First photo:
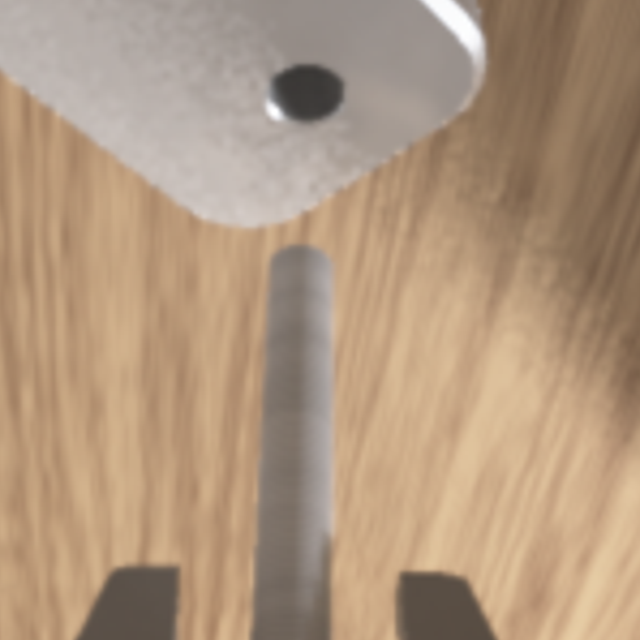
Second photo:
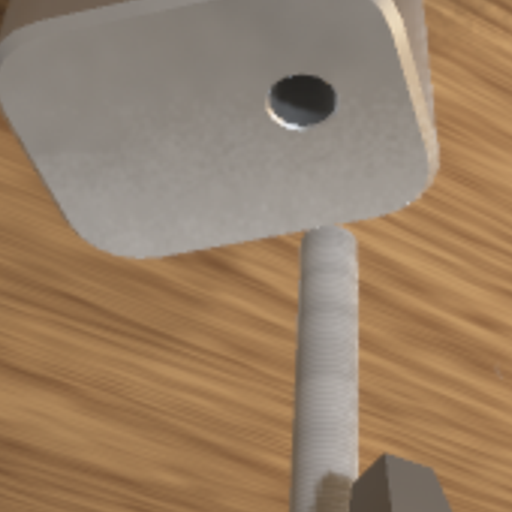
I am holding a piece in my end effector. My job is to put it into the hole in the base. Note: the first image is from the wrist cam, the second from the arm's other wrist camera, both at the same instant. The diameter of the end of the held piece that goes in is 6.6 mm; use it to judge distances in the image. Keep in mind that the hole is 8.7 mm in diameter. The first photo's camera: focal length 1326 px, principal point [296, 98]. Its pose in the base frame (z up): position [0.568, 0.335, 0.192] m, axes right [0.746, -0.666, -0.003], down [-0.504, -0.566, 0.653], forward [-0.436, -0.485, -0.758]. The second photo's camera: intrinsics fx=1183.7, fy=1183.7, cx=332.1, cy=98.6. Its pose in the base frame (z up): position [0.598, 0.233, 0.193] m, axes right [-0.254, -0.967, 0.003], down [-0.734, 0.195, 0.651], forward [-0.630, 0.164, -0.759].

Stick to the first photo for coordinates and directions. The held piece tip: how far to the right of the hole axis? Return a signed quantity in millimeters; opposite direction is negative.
-0.7
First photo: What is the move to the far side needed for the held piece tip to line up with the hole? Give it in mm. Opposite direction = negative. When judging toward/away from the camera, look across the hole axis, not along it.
-4.1
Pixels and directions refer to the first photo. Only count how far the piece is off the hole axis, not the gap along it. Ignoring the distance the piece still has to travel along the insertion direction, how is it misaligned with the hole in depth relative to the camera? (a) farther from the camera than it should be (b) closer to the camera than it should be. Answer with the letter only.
a
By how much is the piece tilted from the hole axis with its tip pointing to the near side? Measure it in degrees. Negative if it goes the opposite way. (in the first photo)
-0.4
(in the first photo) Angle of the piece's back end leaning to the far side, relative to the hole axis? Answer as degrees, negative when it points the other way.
-0.4
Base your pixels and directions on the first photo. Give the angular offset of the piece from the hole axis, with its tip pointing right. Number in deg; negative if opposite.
1.1
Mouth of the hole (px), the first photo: [306, 96]
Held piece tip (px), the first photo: [300, 263]
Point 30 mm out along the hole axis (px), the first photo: [307, 298]
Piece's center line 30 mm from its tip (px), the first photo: [293, 521]
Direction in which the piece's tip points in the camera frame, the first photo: [0.02, -0.65, 0.76]
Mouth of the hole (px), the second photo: [302, 103]
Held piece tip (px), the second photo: [329, 241]
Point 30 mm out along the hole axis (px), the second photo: [297, 283]
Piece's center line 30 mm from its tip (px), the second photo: [324, 475]
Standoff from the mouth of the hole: 21.7 mm
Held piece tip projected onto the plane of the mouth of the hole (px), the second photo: [329, 117]
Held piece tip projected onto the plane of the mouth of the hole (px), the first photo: [300, 123]
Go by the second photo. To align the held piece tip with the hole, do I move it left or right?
Left
